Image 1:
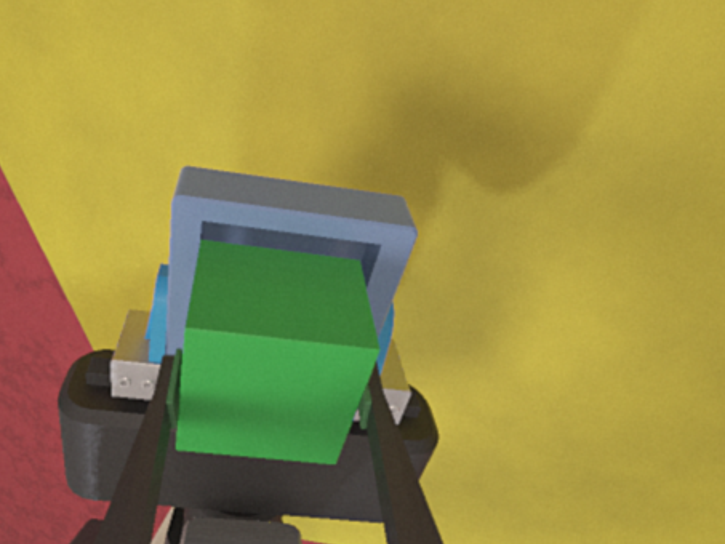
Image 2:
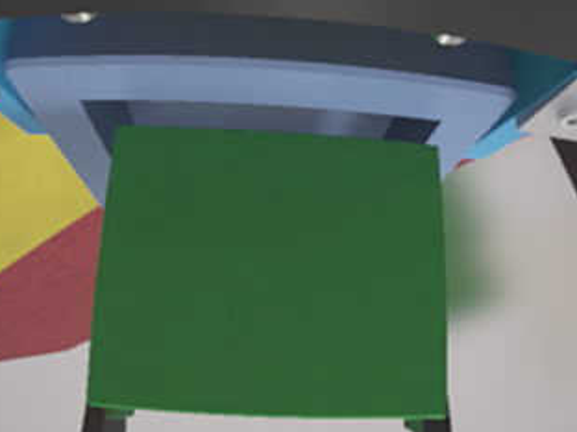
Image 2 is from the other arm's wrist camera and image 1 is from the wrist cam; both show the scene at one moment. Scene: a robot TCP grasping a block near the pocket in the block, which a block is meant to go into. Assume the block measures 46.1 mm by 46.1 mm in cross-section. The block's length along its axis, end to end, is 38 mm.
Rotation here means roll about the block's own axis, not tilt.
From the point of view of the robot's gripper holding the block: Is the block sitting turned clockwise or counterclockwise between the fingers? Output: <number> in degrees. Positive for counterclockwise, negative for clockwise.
-9

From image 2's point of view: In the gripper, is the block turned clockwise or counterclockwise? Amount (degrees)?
9° clockwise

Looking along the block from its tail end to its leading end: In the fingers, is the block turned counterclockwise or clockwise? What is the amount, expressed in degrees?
9° clockwise
